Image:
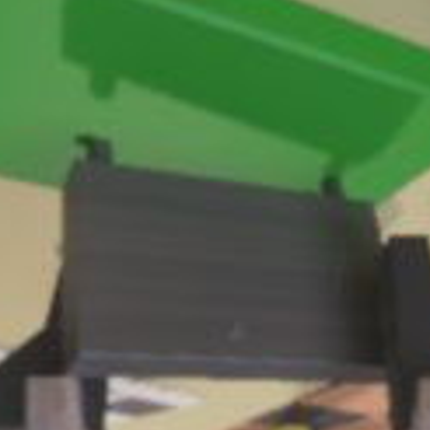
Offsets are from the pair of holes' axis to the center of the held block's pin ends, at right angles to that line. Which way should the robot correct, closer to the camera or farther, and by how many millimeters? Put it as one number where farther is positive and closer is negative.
+7.5 mm
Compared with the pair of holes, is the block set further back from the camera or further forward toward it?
Further forward
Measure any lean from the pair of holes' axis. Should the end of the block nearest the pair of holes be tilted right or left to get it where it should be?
right
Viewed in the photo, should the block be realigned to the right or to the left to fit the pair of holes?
Left
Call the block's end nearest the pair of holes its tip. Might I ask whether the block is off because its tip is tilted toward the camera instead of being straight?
No
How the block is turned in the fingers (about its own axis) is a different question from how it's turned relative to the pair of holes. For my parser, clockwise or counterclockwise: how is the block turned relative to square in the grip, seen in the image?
clockwise
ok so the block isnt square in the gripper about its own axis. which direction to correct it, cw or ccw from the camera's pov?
ccw
